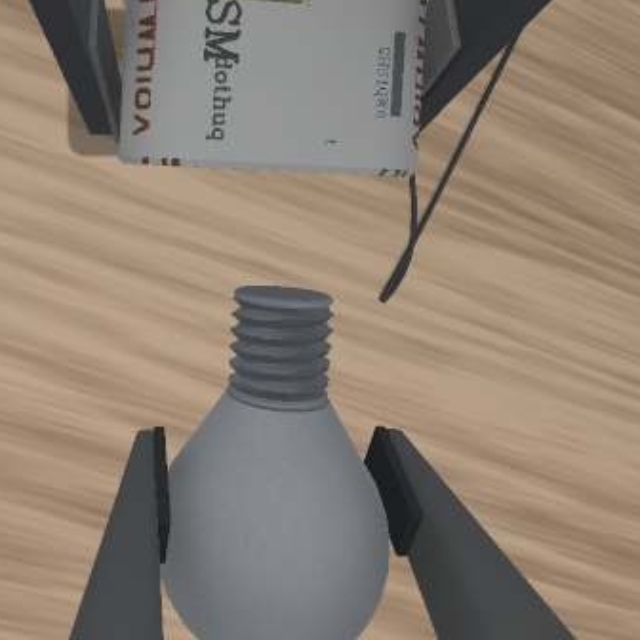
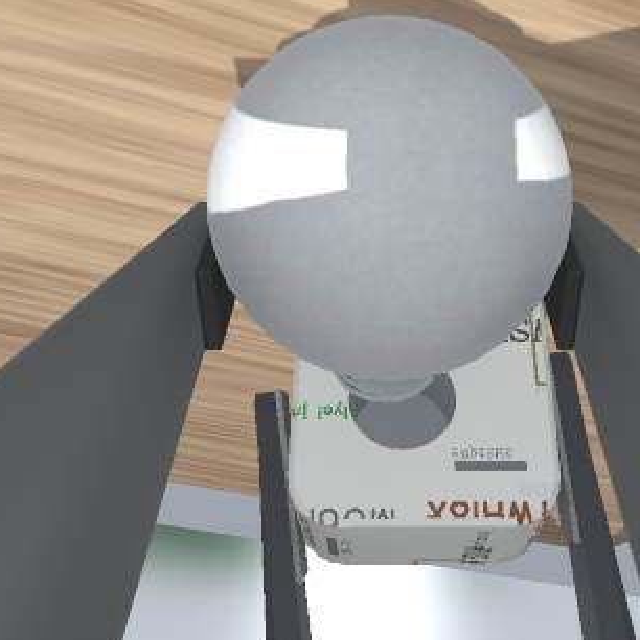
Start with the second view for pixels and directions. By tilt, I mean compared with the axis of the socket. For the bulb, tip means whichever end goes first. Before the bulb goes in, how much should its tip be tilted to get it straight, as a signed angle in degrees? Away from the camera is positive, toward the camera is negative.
-2.4°

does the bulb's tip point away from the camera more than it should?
yes

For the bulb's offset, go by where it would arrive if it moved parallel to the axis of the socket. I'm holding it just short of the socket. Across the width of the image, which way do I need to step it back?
To the right.

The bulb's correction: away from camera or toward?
Away from the camera.

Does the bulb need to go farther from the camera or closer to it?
Farther from the camera, by 1 mm.
